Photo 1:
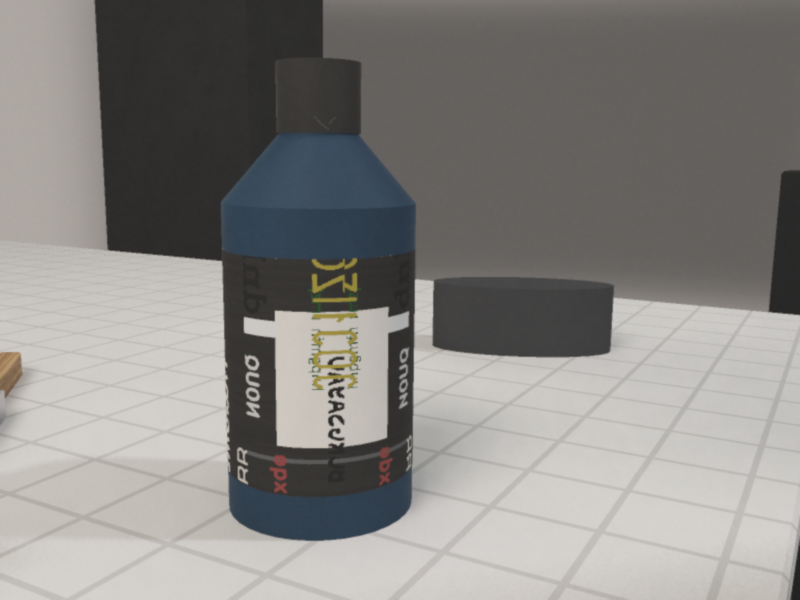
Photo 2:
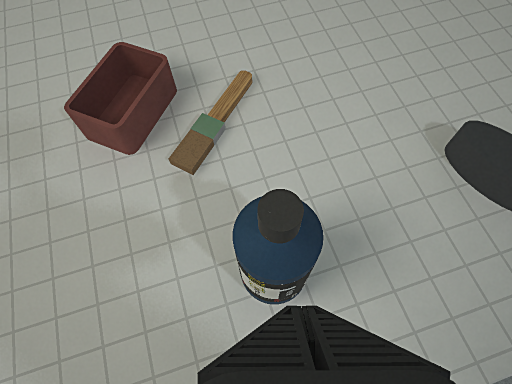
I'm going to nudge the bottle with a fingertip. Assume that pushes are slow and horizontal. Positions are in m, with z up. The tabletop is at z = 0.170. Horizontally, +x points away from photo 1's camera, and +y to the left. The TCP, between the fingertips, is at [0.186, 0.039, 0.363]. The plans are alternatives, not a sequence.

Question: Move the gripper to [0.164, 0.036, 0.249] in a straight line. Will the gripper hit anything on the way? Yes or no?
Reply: No

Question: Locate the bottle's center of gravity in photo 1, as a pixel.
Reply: [320, 330]

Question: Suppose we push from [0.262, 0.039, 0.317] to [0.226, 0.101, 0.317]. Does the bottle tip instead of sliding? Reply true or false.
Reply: true

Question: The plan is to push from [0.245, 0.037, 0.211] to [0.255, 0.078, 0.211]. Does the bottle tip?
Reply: No
